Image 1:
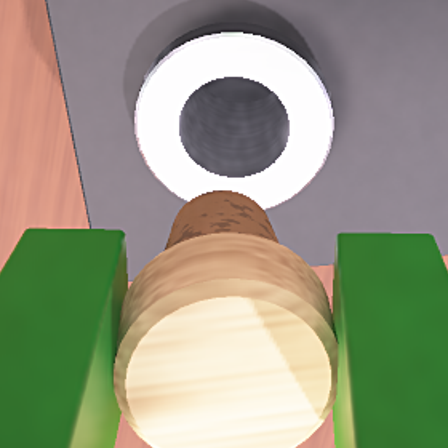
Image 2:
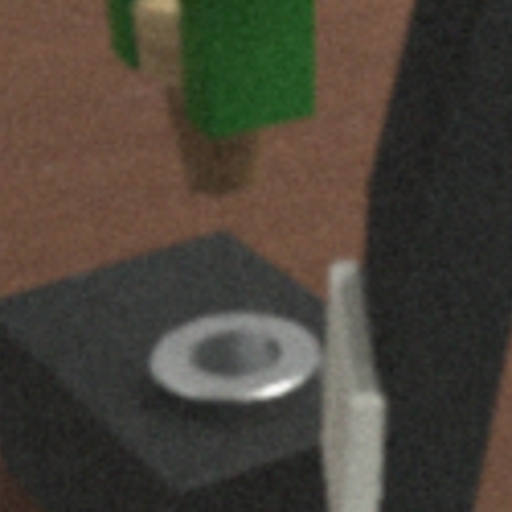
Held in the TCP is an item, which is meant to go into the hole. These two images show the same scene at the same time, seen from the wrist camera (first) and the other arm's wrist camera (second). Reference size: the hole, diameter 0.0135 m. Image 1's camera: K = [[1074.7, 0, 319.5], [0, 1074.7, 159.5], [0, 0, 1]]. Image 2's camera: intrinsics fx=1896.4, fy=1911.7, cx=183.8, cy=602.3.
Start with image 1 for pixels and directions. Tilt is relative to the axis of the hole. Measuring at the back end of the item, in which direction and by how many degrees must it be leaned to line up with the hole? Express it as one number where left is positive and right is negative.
+4.1°
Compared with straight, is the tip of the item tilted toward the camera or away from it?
The tip is tilted 1.9° away from the camera.
